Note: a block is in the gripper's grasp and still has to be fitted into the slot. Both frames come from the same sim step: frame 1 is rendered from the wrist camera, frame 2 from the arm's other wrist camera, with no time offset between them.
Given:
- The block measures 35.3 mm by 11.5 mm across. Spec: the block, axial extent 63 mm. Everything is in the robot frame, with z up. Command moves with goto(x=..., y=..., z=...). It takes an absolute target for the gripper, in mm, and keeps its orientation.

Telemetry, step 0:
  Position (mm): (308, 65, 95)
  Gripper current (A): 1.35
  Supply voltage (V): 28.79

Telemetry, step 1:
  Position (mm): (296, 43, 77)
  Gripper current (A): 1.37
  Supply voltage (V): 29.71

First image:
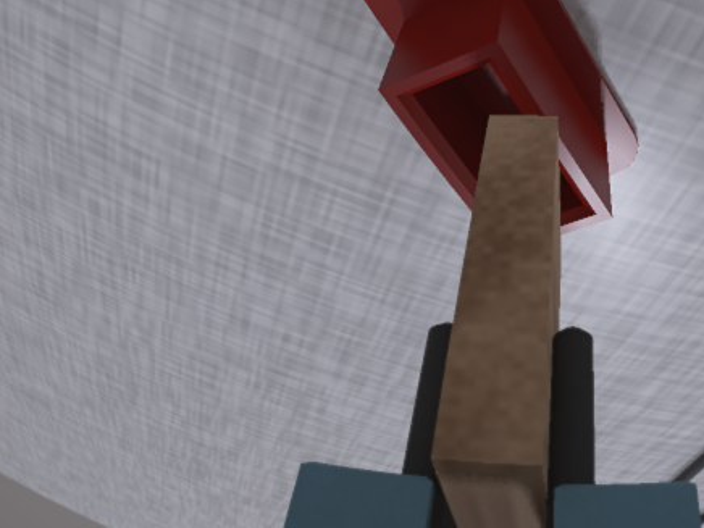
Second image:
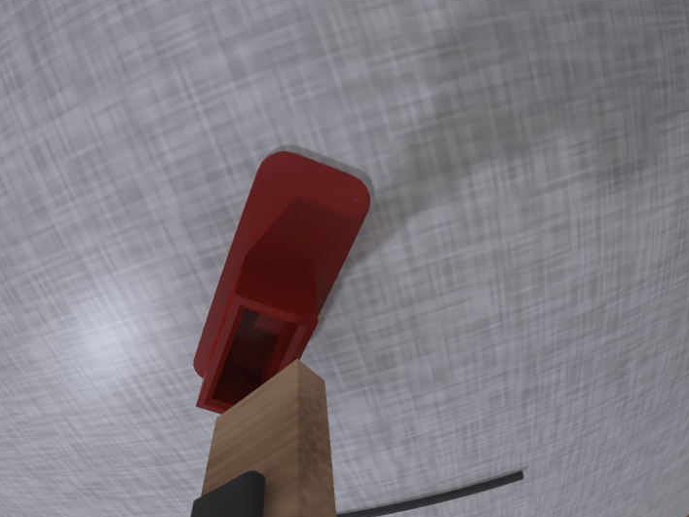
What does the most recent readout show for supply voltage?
29.71 V
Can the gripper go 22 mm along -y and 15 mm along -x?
goto(x=281, y=21, z=77)
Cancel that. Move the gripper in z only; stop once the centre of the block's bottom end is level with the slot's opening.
goto(x=296, y=43, z=65)
